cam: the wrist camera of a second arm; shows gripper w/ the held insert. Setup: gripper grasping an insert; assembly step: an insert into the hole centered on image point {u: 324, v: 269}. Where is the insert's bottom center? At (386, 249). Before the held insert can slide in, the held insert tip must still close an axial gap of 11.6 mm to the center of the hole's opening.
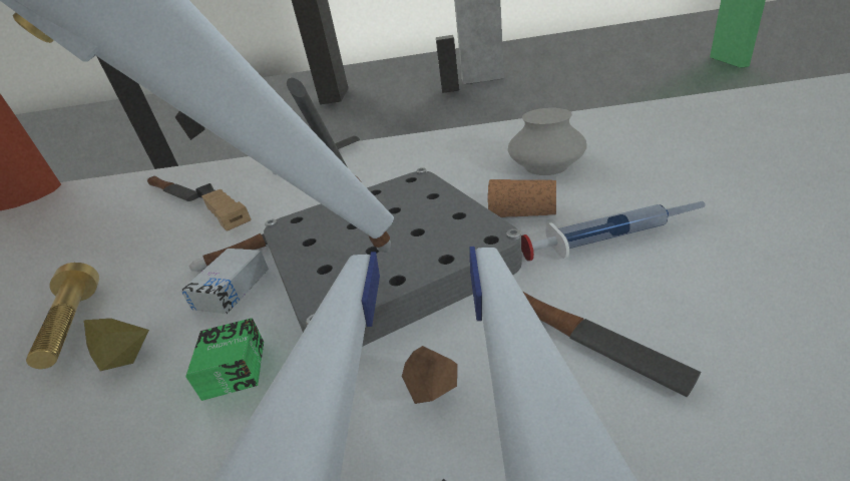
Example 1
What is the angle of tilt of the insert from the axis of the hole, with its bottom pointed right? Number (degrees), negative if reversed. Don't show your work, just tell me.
12
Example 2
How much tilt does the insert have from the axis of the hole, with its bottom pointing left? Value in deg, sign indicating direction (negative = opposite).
-12
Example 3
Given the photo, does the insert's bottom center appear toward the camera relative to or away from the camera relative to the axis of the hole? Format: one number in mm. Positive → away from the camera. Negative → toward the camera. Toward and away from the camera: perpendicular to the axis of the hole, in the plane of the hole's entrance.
-16
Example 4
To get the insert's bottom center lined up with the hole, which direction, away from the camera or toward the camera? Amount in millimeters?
away, 16 mm
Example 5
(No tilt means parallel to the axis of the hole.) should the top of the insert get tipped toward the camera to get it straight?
no
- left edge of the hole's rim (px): (317, 271)
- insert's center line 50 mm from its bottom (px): (338, 162)
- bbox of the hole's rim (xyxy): [317, 265, 331, 273]
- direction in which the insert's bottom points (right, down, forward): [0.23, 0.57, 0.79]
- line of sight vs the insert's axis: 39°
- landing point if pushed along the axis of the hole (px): (391, 271)
